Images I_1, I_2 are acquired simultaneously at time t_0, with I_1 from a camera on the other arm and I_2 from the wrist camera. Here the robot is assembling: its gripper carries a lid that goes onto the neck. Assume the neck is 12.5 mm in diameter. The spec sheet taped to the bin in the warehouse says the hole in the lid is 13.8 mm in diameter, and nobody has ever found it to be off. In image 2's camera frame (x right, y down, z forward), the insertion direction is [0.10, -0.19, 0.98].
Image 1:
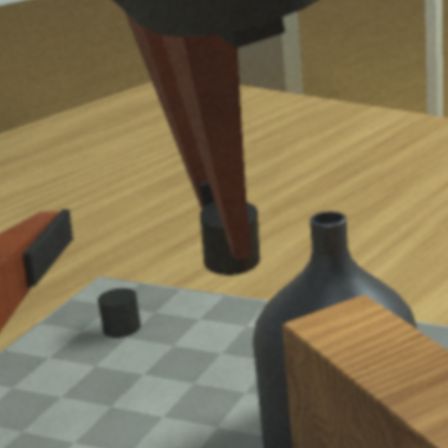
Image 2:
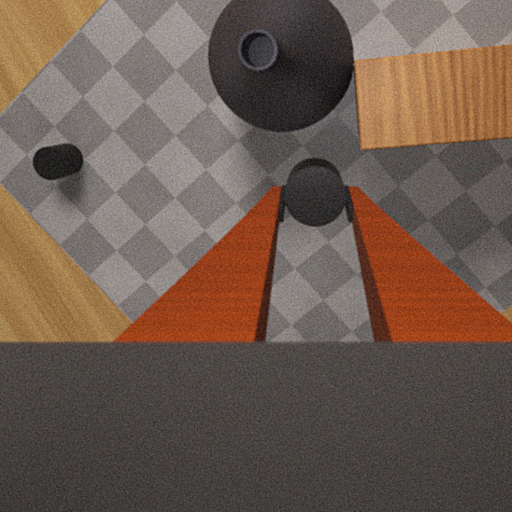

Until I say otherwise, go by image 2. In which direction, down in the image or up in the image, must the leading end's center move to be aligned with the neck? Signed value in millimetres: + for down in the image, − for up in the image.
-40.7
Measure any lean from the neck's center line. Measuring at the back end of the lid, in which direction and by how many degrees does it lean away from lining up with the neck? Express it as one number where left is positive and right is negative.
-5.6°
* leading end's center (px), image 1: (232, 261)
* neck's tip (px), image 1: (328, 218)
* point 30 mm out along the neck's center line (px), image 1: (322, 132)
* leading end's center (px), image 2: (314, 184)
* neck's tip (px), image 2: (257, 49)
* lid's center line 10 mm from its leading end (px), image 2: (315, 191)
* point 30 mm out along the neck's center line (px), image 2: (231, 39)
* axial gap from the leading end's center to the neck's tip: 2.5 mm
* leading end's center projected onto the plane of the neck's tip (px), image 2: (315, 183)
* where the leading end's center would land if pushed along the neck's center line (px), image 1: (232, 268)
